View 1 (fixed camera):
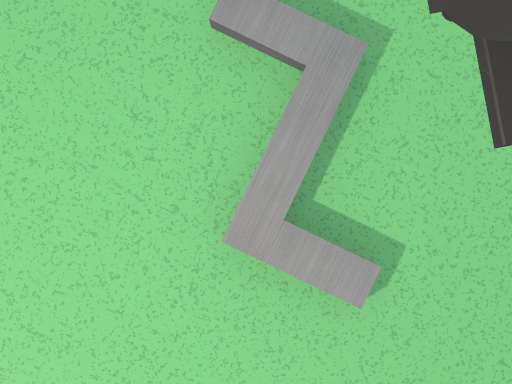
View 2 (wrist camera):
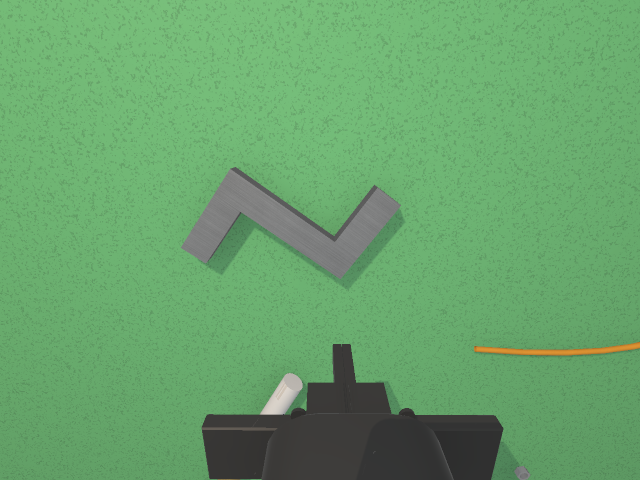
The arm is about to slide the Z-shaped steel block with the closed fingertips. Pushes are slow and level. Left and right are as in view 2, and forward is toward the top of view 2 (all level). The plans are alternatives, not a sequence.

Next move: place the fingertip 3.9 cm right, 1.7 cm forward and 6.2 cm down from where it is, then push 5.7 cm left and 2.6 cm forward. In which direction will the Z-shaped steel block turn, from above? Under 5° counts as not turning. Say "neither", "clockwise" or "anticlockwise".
neither

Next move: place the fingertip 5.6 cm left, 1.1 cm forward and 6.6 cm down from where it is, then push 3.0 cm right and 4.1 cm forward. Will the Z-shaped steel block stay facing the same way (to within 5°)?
Yes

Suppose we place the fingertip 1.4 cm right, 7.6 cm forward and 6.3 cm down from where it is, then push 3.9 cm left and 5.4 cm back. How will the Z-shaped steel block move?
It slides, and turns clockwise by about 25° (seen from above).

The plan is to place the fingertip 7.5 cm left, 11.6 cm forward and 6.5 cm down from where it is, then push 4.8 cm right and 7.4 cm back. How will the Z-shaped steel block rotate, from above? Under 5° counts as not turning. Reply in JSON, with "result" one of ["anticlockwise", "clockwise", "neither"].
{"result": "anticlockwise"}

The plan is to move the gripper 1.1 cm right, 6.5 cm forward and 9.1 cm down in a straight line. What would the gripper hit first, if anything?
The Z-shaped steel block
